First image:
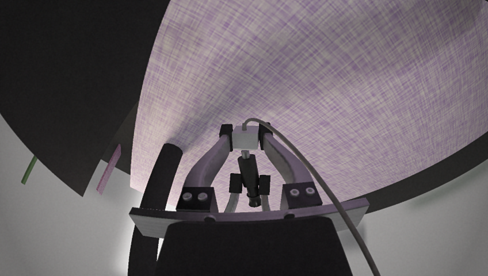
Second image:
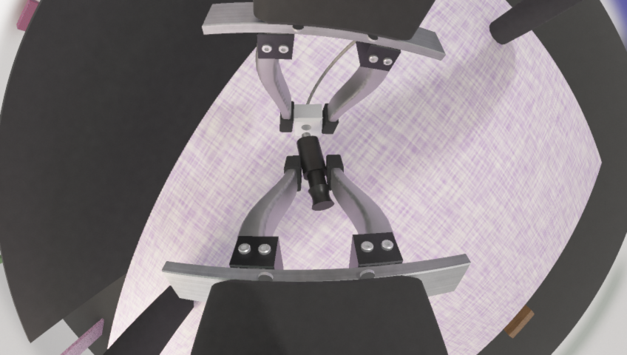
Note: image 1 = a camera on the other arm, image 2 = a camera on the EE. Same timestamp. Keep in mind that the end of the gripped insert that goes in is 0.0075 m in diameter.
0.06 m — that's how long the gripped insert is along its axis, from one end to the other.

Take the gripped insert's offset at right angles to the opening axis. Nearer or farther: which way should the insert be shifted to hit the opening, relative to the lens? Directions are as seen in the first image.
Nearer

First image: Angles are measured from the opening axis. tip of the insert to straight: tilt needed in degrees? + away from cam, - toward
-6°

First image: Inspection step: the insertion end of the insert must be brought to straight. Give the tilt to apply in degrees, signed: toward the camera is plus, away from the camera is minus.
6°

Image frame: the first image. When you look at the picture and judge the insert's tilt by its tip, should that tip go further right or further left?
The tip should go further right.
